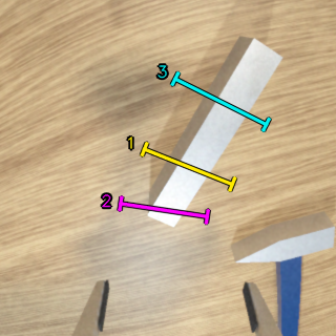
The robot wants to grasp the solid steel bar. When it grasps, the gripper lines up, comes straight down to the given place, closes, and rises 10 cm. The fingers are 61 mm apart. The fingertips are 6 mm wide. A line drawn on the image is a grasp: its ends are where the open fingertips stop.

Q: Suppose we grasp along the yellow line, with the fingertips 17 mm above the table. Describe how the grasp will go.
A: It's held firmly, and lifts cleanly.
